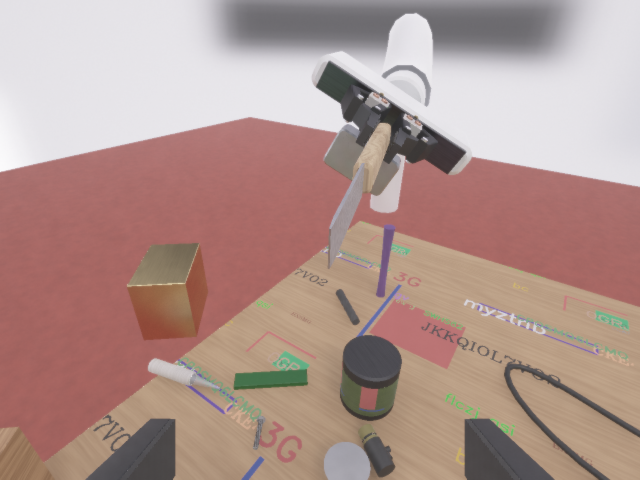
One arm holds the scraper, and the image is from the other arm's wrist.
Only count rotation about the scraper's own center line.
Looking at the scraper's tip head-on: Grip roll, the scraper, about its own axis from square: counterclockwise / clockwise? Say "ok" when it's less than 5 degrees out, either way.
counterclockwise
